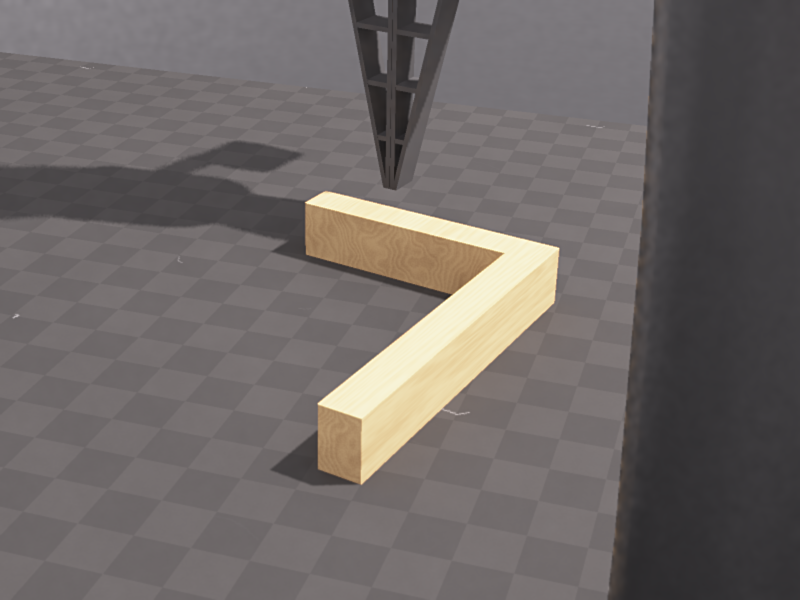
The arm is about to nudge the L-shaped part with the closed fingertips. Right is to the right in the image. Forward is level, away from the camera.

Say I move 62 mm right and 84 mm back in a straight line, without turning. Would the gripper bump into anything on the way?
Yes.
